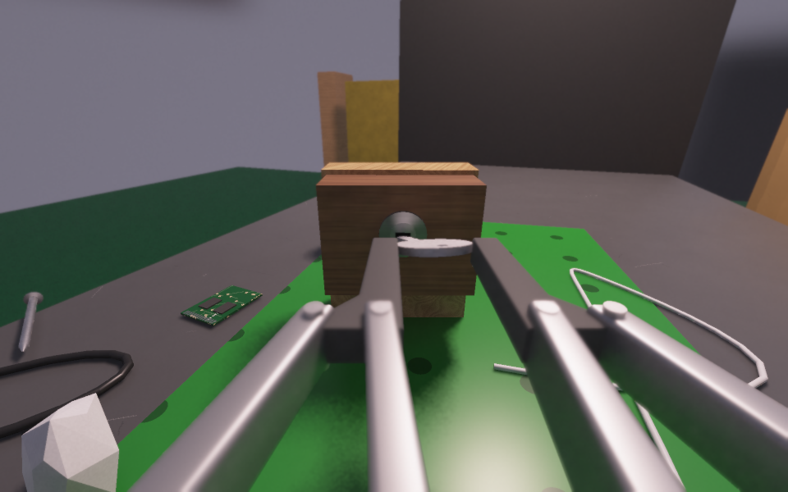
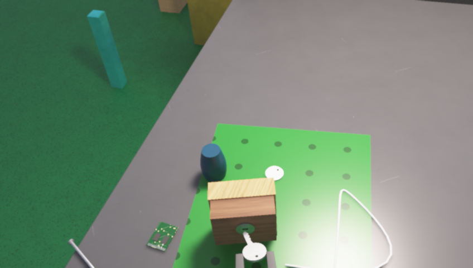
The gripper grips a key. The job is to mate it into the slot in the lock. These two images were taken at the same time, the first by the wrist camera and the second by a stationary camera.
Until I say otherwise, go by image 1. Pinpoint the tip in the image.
(401, 238)

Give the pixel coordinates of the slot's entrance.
(403, 235)

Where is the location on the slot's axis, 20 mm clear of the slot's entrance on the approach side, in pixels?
(404, 250)

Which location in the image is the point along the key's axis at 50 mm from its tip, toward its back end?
(446, 250)

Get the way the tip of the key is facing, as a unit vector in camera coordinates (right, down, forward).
[-0.27, -0.11, 0.96]

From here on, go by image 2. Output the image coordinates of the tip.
(244, 232)

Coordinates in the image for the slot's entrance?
(245, 229)

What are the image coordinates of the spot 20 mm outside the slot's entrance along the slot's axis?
(246, 242)

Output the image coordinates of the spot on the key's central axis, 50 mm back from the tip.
(257, 258)

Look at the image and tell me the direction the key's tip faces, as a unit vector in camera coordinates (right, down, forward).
[-0.29, -0.44, 0.85]

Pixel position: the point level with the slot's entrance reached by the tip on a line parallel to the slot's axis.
(244, 229)

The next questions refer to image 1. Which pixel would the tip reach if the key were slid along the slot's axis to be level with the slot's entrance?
(401, 235)

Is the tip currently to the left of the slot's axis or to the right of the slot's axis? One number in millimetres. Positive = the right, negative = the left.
-0.7

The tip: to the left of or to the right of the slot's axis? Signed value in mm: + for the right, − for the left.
-0.7

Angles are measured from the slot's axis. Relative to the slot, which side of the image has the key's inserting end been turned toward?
Left

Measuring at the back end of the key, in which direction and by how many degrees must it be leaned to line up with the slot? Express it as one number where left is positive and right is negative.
+17°

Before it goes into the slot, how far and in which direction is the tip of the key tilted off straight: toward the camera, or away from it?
14° away from the camera

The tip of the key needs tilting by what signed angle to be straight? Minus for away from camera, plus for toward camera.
+14°
